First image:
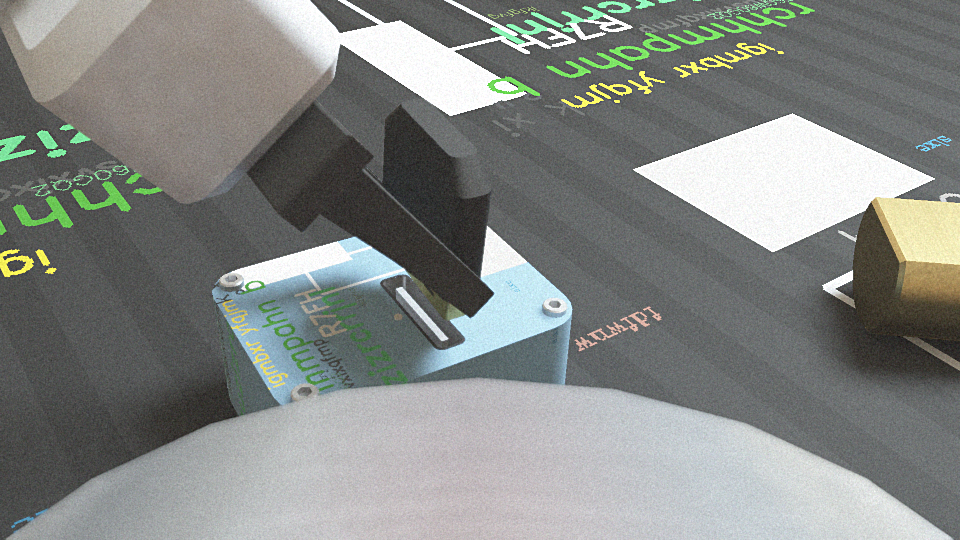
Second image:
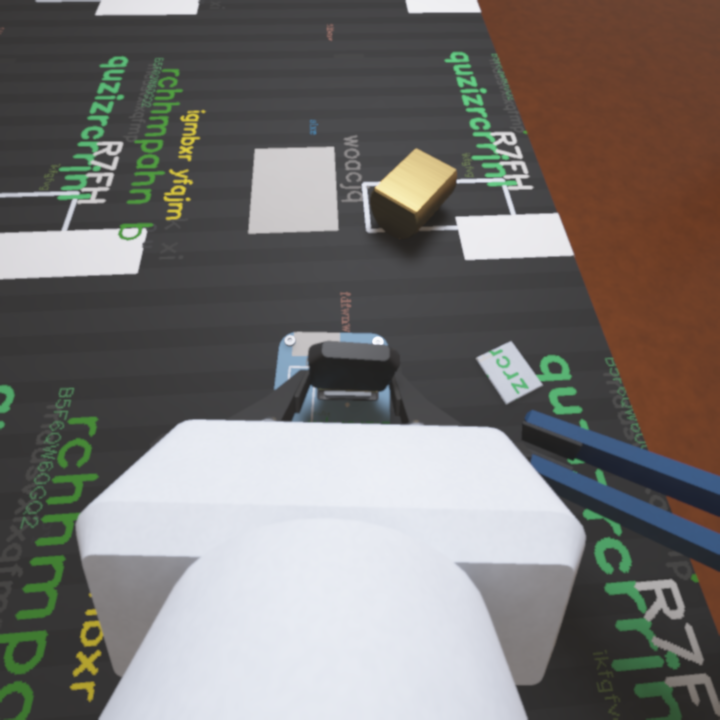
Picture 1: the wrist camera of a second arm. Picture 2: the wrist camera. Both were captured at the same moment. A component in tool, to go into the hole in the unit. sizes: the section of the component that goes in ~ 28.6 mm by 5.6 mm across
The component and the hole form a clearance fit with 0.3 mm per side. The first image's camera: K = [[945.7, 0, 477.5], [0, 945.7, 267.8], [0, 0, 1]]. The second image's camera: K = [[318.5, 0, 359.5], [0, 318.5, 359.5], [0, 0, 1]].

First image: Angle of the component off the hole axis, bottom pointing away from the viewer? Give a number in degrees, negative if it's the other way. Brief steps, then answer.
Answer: If it were straight, the component would be seen about 55° from end-on
It's seen about 51° from end-on
Its upper end leans 55 - 51 = 4° toward the viewer, so its bottom points away from the viewer
Answer: 4
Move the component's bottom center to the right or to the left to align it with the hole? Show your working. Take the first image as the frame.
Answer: Bottom at (426,280), hole at (421,310)
Gap along the axis ≈ 7.9 mm
Pushed straight in, it lands at (426,308)
Its miss has a component of 5.1 px to the right
Scale that way ≈ 4.33 px/mm
Offset = 5.1 / 4.33 = 1.2 mm
Answer: left
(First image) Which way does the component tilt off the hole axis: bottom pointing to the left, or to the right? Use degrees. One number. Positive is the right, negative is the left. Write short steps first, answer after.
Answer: Bottom at (426,280)
30 mm back along its center line: (434,168)
If it were straight, that would be at (425,163)
The difference has a component of 9.4 px to the right
At about 4.81 px/mm, that's 9.4 / 4.81 = 2.0 mm
Its upper end leans asin(2.0 / 30) = 4° that way, so its bottom points to the left
Answer: -4
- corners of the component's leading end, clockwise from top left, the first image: (387,248), (408,242), (467,315), (445,322)
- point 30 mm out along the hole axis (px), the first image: (419,197)
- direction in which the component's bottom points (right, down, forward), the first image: [-0.09, 0.78, 0.62]
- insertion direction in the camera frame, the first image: [-0.03, 0.82, 0.57]
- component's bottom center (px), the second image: (347,385)
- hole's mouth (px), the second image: (347,393)
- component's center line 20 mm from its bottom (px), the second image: (351,370)
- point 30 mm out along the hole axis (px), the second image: (346,372)
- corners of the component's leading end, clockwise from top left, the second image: (317,378), (377,381), (377,393), (316,389)
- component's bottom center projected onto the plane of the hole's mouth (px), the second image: (347,390)
